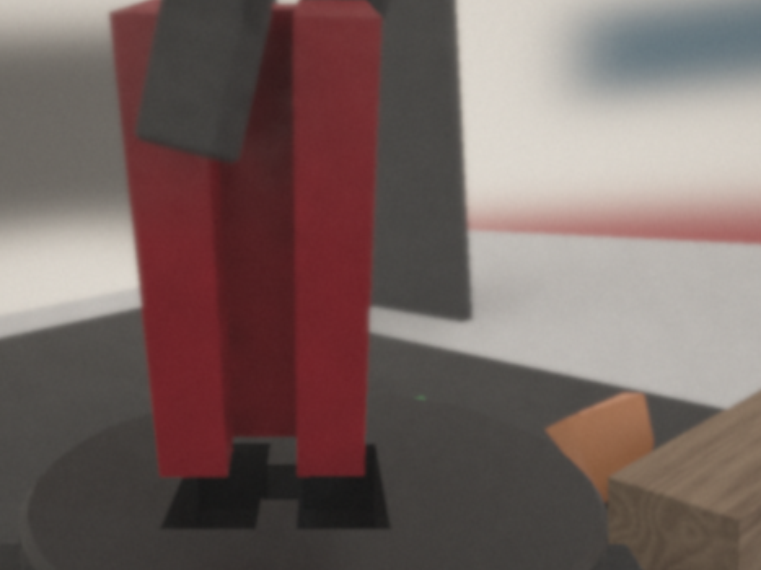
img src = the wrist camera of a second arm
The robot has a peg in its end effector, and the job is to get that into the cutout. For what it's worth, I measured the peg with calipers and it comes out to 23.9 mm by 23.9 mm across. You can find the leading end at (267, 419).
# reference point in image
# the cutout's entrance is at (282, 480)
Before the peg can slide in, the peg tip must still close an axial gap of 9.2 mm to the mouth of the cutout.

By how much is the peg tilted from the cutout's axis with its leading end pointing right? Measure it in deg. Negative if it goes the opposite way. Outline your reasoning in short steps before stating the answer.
Leading end at (267, 419)
30 mm back along its center line: (261, 199)
If it were straight, that would be at (267, 188)
The difference has a component of 4.7 px left
At about 8.46 px/mm, that's 4.7 / 8.46 = 0.6 mm
Its rear end leans asin(0.6 / 30) = 1° that way, so its leading end points right
Answer: 1

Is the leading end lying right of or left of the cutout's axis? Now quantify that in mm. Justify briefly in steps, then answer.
Leading end at (267, 419), cutout at (282, 480)
Gap along the axis ≈ 9.2 mm
Pushed straight in, it lands at (268, 484)
Its miss has a component of 13.8 px left
Scale that way ≈ 7.43 px/mm
Offset = 13.8 / 7.43 = 1.9 mm
Answer: 1.9 mm left

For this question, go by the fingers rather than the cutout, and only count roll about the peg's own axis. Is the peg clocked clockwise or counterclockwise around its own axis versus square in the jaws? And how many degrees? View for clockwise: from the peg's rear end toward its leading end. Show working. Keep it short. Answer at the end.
Across its leading end, its midline runs from (176, 419) to (358, 418)
Square in the fingers, that would run from (184, 405) to (356, 433)
So it's rolled about 17° counterclockwise
Answer: 17° counterclockwise

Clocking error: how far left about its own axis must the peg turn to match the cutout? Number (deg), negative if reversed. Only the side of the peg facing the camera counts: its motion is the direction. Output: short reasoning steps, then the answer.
Across its leading end, its midline runs from (176, 419) to (358, 418)
Matched to the cutout, that would run from (176, 418) to (358, 419)
So it's rolled about 1° right
Answer: 1

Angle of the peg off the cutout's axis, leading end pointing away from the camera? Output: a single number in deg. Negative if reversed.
14

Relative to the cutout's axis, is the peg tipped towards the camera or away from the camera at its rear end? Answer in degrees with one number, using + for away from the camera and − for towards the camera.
-14

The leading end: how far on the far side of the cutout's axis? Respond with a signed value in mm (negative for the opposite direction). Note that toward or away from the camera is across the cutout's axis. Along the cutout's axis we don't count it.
-1.0

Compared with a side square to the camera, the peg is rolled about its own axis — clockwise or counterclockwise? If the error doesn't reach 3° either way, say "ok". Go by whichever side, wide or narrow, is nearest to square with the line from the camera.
Clockwise

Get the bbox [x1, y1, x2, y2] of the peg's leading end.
[159, 373, 362, 476]

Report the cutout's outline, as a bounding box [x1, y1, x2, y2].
[161, 443, 388, 529]

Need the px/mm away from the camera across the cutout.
3.1

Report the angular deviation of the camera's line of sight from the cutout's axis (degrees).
66

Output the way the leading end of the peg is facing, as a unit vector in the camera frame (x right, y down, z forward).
[-0.02, 0.90, 0.44]
